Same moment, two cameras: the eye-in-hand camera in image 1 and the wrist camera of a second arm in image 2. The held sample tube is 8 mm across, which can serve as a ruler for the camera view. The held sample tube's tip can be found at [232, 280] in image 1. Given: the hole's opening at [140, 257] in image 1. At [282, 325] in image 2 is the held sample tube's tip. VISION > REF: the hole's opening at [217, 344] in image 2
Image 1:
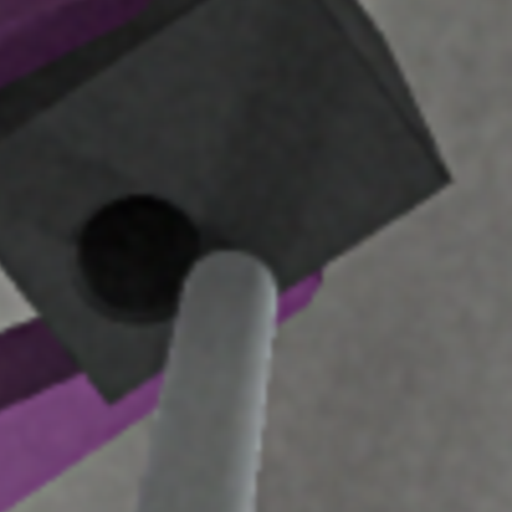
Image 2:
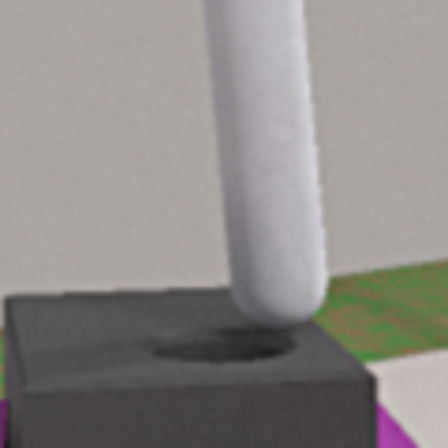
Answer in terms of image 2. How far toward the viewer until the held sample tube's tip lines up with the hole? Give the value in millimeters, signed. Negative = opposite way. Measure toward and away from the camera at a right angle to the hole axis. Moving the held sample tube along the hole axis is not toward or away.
6.4

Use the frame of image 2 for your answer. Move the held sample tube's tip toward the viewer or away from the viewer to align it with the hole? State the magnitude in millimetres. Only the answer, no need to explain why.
6.4 mm toward

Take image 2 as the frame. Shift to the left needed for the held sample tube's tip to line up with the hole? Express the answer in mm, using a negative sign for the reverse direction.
5.3

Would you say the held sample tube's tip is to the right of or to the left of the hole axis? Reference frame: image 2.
right

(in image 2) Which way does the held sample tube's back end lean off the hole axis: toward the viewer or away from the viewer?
toward

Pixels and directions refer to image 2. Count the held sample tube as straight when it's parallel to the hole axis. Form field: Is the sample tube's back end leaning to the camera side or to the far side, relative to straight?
The back end leans 6° to the camera side.

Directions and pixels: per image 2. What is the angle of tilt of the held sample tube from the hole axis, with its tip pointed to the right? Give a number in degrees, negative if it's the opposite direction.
4
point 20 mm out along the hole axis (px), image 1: [148, 353]
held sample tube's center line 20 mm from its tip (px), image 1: [217, 373]
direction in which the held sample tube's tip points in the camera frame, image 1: [0.16, -0.25, 0.96]
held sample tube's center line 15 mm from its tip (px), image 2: [265, 150]
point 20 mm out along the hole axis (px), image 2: [213, 96]
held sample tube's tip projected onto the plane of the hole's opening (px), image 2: [282, 328]
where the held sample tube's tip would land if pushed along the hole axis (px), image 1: [232, 279]

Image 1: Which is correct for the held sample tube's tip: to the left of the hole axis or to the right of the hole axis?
right

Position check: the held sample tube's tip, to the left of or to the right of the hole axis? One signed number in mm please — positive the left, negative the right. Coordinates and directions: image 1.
-7.7

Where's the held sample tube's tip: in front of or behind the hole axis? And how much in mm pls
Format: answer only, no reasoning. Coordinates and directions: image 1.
3.1 mm behind

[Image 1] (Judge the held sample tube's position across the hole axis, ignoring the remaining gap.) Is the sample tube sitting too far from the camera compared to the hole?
Yes
